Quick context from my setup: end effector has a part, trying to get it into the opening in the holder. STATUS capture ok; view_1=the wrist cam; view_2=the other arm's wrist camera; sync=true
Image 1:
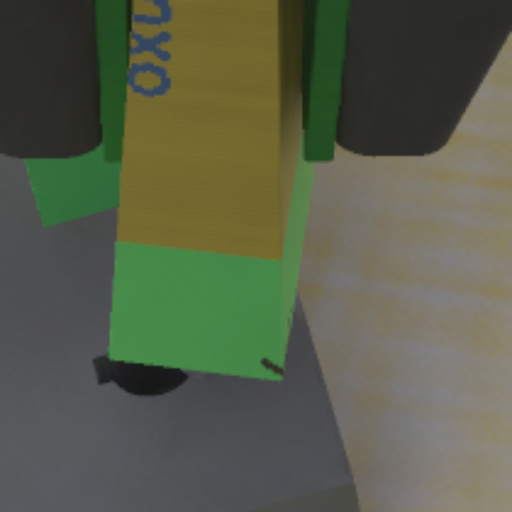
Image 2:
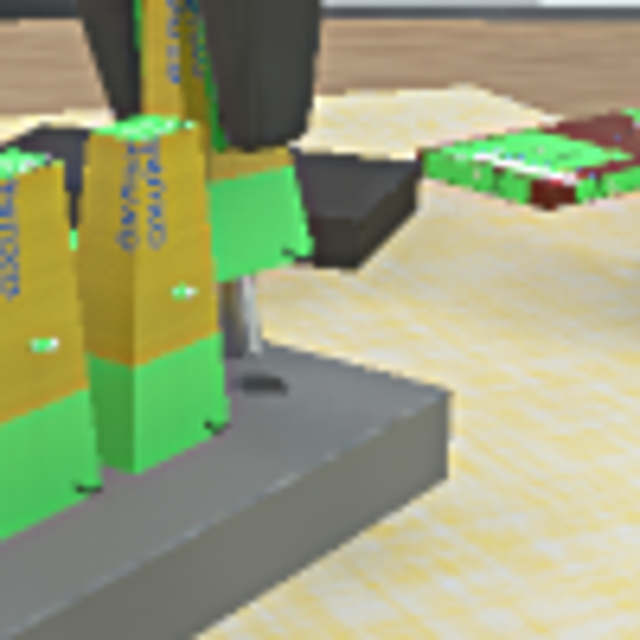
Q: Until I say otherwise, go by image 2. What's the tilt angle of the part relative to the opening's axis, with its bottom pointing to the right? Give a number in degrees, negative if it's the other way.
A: 8
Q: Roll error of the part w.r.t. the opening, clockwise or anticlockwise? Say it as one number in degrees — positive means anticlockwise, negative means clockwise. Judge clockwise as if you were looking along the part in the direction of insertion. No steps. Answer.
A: -21
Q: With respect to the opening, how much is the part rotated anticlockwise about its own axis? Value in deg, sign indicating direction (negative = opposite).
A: -21
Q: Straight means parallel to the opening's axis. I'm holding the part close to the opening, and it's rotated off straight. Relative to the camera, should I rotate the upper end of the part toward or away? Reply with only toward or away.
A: toward
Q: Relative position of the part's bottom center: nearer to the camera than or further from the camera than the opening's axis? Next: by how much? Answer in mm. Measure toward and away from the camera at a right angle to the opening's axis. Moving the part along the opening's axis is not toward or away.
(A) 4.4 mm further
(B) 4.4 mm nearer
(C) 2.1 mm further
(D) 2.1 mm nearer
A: A
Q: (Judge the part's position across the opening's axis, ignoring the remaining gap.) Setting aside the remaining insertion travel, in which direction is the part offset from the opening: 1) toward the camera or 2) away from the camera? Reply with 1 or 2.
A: 2
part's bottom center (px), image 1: (212, 347)
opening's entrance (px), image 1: (152, 355)
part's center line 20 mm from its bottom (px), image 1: (215, 173)
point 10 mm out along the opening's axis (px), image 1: (126, 284)
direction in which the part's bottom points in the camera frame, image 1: [0.03, 0.46, 0.88]
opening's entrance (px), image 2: (258, 383)
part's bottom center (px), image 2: (239, 351)
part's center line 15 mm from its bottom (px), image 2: (225, 231)
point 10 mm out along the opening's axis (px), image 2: (260, 305)
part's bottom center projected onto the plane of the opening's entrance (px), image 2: (239, 370)
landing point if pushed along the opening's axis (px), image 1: (217, 364)
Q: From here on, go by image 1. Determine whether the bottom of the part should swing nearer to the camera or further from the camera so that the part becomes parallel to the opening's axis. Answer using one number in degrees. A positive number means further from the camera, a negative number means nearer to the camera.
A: 0
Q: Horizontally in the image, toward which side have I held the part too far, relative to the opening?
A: The right.
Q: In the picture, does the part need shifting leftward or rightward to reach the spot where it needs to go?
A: It needs shifting leftward.
